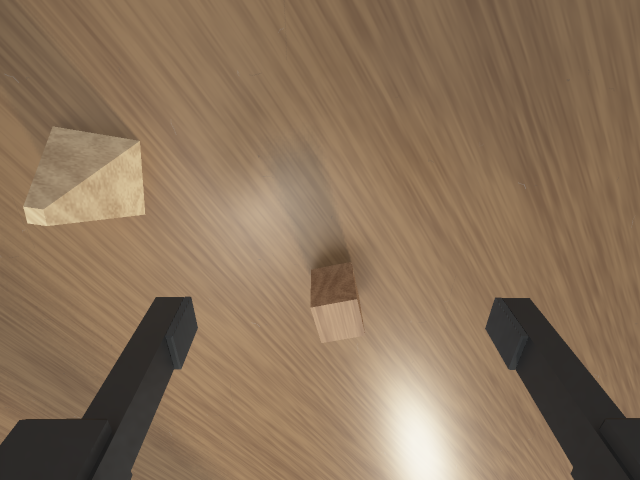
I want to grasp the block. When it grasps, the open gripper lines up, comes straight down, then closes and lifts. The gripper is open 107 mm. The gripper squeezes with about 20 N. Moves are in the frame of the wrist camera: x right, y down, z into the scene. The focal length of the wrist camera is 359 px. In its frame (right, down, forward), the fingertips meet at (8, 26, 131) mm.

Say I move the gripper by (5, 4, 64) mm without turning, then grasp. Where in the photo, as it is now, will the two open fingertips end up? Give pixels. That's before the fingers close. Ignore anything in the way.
(245, 295) and (443, 296)

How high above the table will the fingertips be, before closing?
11 mm

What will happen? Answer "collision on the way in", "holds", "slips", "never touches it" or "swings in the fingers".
holds

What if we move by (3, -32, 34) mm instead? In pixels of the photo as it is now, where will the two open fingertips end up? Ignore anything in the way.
(227, 227) and (461, 229)

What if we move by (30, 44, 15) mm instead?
(281, 412) and (544, 412)

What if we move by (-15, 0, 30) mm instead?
(184, 298) and (425, 299)

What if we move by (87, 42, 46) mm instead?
(405, 378) and (621, 378)

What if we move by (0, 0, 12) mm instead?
(205, 306) and (475, 307)

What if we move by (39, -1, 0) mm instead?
(303, 310) and (596, 310)

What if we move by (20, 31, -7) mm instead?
(246, 408) and (557, 407)

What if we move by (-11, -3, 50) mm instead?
(208, 287) and (421, 287)
